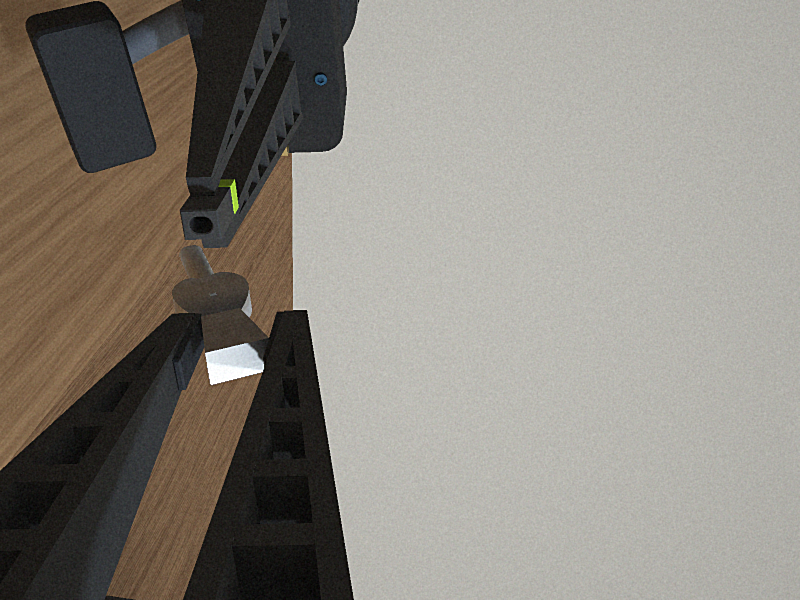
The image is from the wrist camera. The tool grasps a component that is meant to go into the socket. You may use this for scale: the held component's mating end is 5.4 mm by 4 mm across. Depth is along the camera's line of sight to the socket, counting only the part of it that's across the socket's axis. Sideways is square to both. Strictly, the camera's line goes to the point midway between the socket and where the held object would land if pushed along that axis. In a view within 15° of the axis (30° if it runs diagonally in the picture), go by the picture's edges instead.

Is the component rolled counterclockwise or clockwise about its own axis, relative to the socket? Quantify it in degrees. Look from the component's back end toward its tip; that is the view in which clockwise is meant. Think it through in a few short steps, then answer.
Across its tip, its midline runs from (179, 255) to (202, 250)
Matched to the socket, that would run from (179, 255) to (202, 250)
So it's rolled about 0°
Final answer: 0°

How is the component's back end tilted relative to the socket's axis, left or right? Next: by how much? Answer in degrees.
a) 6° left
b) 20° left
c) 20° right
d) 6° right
c

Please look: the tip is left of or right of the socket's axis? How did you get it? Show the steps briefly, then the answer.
Tip at (190, 253), socket at (200, 225)
Gap along the axis ≈ 15.1 mm
Pushed straight in, it lands at (205, 228)
Its miss has a component of 5.8 px right
Scale that way ≈ 4.13 px/mm
Offset = 5.8 / 4.13 = 1.4 mm
Final answer: right

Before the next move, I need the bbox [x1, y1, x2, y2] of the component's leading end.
[179, 244, 202, 261]

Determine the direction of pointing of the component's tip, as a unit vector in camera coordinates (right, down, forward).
[-0.40, -0.44, 0.81]

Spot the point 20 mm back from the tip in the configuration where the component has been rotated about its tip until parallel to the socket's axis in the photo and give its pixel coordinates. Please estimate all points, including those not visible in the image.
(167, 292)
